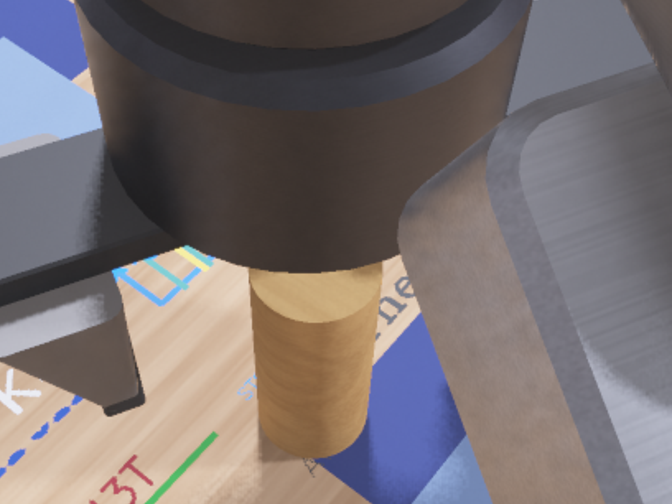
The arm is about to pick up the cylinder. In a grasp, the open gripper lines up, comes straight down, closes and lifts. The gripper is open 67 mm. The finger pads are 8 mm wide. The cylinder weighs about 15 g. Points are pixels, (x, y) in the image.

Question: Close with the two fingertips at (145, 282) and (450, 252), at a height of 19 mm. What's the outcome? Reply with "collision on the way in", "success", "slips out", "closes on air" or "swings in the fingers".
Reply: slips out
